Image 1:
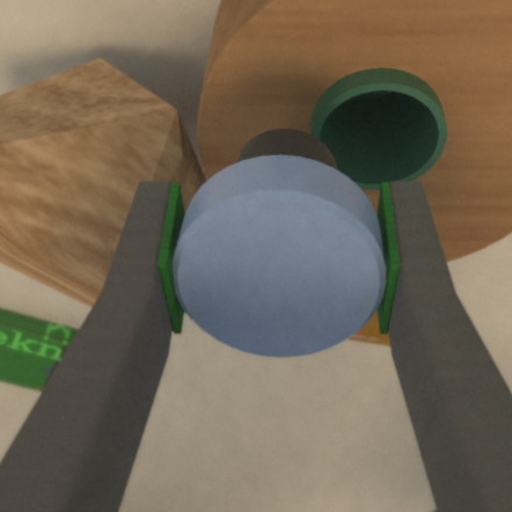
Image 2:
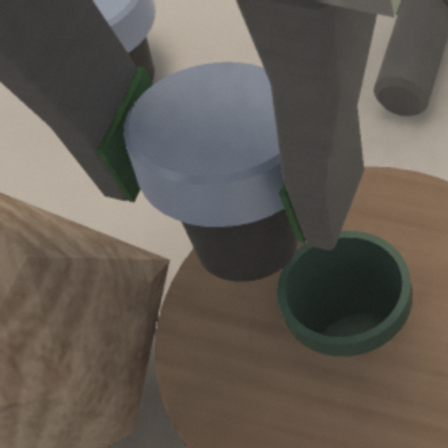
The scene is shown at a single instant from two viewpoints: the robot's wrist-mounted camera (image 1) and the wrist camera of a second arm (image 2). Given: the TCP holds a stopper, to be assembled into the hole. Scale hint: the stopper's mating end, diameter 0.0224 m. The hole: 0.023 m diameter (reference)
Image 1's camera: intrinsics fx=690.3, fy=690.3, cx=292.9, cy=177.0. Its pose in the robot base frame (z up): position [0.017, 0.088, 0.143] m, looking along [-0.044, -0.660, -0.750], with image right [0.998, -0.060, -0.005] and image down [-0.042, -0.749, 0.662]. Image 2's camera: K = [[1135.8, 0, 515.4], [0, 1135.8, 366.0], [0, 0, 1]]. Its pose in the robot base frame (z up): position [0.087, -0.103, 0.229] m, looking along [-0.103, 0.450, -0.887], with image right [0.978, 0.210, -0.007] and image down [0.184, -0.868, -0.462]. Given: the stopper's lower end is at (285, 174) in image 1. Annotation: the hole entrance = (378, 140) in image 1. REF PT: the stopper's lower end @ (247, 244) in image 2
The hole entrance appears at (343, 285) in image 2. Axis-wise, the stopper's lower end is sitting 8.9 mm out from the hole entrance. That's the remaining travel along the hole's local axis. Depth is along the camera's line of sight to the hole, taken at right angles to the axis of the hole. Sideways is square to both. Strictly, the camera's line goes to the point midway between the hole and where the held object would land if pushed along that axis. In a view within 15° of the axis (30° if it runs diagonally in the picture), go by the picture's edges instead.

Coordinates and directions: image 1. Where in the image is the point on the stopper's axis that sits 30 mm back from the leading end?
(278, 278)

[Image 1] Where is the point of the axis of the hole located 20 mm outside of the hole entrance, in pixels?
(388, 212)

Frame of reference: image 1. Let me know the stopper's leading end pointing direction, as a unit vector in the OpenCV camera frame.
[0.02, -0.52, 0.86]

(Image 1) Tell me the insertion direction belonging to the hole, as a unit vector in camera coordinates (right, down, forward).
[0.01, -0.66, 0.75]

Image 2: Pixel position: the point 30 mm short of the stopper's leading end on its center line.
(218, 122)

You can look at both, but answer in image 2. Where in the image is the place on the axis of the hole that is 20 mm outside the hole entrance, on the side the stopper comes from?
(328, 227)

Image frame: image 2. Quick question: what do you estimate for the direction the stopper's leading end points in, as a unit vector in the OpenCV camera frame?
[-0.02, 0.61, 0.79]

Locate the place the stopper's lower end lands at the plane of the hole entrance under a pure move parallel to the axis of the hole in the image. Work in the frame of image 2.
(257, 269)

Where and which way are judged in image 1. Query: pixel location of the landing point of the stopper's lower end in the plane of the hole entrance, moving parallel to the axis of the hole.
(286, 144)

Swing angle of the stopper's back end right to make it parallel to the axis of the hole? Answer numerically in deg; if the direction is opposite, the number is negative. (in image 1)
0

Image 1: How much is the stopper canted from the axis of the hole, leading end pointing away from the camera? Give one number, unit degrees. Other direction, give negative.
+10

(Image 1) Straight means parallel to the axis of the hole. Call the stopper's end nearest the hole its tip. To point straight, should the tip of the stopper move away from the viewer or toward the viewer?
toward

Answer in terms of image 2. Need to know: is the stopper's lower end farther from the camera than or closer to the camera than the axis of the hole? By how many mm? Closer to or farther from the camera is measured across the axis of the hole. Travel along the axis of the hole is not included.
farther, 9.6 mm
